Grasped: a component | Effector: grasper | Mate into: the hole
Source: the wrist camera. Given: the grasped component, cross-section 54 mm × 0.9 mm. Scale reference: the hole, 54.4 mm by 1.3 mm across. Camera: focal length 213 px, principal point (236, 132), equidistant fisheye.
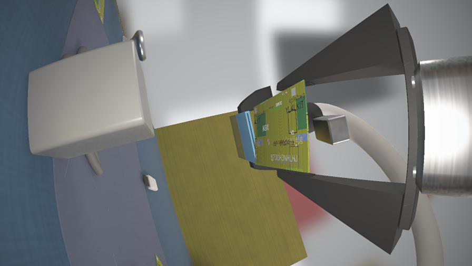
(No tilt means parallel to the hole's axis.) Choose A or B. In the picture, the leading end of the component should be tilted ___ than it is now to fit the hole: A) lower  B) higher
B
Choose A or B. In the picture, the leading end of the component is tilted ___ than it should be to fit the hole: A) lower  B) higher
A
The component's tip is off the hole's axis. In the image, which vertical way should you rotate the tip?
Up
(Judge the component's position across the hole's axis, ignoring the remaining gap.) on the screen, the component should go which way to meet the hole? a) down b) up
a
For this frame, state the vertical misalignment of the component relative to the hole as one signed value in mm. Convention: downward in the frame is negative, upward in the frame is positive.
+2.0 mm
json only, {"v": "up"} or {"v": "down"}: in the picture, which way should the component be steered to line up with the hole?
{"v": "down"}
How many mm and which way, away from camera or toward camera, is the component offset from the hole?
9.1 mm toward the camera.
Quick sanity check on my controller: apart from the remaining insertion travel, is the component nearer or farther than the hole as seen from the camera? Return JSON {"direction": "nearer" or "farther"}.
{"direction": "nearer"}
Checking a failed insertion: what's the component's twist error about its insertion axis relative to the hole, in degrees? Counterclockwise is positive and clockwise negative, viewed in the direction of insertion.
-13°
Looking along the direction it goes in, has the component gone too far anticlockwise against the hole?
No
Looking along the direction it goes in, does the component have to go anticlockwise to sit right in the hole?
Yes
